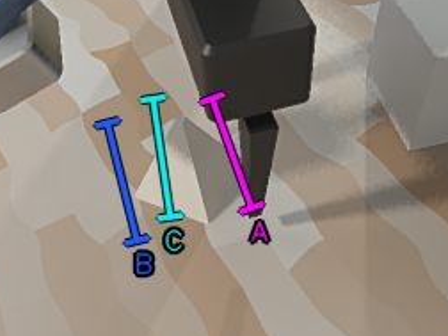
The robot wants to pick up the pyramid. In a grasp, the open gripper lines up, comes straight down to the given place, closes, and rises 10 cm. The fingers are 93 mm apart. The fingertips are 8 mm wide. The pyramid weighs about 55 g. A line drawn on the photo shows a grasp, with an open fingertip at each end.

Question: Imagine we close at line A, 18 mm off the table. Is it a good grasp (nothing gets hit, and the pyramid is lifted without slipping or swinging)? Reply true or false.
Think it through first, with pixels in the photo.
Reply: Open fingertips: (212, 98) and (251, 207)
Way in: clear.
The fingers overlap it by 2 mm from their tips.
They meet a corner or a slope.
That's too steep for friction to hold.
Answer: false
